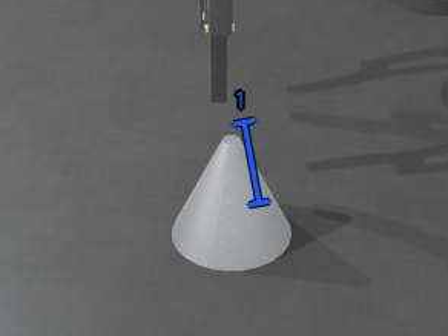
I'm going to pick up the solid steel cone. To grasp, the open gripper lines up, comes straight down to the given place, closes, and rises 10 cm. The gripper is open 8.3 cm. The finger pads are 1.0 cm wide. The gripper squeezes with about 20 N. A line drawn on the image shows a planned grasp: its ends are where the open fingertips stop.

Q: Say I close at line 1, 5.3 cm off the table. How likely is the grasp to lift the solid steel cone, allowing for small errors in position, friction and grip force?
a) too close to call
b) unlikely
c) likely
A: b
